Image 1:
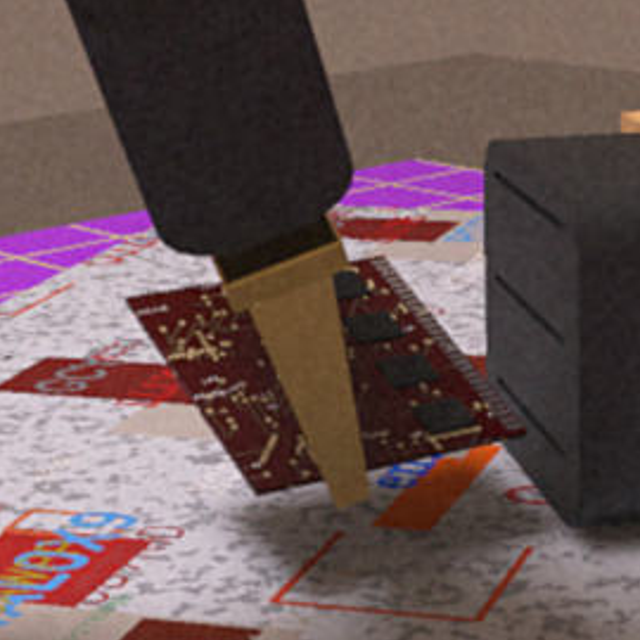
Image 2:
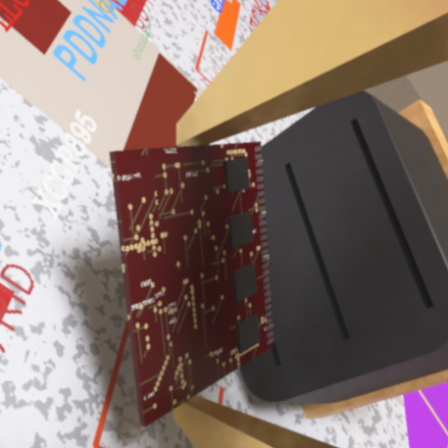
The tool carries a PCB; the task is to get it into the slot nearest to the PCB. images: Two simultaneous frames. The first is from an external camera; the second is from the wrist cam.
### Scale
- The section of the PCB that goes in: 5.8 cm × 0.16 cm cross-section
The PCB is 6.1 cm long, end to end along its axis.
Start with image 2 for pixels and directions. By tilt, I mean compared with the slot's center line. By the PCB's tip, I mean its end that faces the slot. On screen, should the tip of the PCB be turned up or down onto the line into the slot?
down

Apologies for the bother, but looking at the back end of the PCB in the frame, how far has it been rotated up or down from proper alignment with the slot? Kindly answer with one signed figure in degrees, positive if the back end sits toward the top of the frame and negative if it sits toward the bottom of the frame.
-16°

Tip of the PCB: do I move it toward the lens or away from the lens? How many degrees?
Toward the lens, 15°

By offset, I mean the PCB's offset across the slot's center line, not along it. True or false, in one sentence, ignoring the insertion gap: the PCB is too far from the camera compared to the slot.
True, it is too far from the camera.

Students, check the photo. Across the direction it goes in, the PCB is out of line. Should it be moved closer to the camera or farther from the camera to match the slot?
Closer

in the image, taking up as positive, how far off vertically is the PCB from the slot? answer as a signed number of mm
-4 mm

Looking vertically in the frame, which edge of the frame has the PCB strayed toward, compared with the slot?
The bottom edge

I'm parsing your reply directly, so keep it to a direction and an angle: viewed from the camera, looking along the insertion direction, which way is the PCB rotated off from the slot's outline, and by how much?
clockwise 27°
